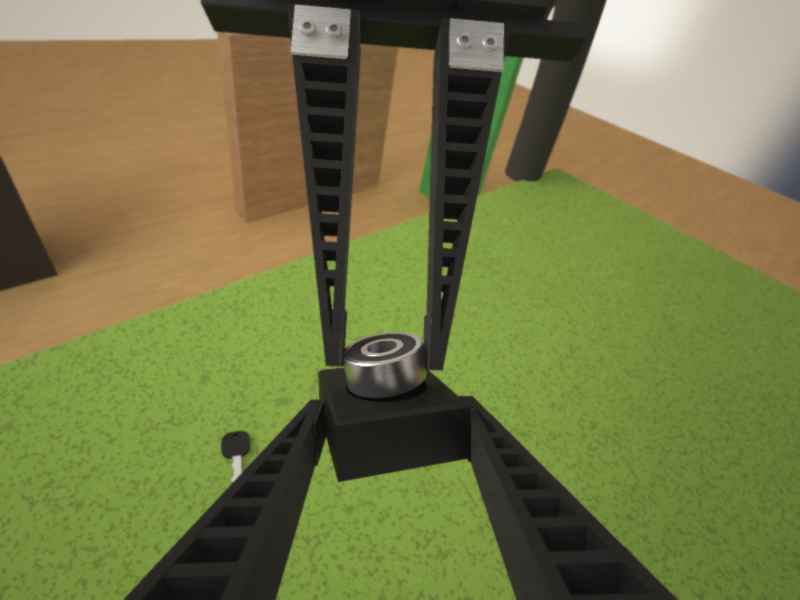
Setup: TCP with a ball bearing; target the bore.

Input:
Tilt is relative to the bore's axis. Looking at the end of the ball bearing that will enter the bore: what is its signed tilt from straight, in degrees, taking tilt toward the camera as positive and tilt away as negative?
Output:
-6°
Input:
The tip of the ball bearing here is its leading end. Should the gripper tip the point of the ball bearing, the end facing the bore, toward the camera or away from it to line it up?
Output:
Toward the camera
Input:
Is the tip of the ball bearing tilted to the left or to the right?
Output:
The tip is tilted to the right.
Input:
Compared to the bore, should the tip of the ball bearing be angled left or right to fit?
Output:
Left.
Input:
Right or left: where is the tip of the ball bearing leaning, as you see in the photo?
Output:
right
